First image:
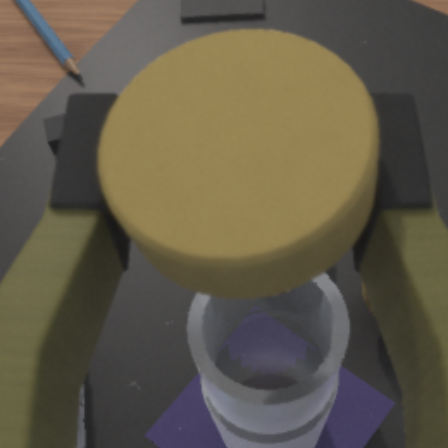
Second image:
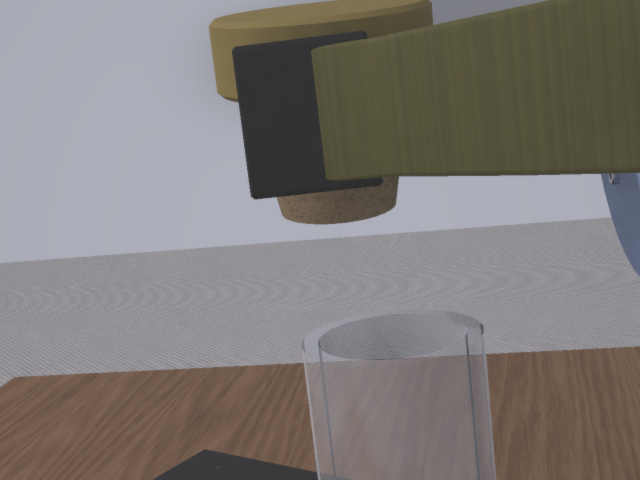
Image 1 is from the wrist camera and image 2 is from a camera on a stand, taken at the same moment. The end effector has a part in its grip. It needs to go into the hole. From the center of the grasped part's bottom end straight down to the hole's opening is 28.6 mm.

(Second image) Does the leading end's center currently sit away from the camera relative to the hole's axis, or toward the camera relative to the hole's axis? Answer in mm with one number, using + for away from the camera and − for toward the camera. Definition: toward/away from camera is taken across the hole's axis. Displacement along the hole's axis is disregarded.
0.1

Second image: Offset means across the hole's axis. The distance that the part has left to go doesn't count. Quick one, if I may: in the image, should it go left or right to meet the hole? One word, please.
right

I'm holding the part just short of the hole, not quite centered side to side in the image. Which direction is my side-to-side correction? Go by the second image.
Rightward.

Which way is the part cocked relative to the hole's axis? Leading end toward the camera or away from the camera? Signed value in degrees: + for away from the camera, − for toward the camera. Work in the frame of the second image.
5.9

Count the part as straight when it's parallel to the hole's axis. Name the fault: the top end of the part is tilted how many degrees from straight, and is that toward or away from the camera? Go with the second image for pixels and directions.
5.9 degrees toward the camera

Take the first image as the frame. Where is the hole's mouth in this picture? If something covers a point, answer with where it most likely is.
(268, 325)

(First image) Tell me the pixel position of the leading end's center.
(264, 242)

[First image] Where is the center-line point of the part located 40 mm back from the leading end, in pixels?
(233, 132)

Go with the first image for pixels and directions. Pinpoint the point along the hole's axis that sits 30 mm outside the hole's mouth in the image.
(266, 276)

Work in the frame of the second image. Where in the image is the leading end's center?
(338, 207)

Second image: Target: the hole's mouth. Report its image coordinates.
(391, 335)

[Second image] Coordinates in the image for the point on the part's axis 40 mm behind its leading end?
(319, 10)

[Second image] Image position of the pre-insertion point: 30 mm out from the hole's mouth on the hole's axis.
(377, 196)

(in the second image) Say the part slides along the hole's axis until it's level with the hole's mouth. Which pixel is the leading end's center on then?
(353, 339)

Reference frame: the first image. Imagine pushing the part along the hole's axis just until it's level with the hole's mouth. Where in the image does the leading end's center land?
(266, 293)
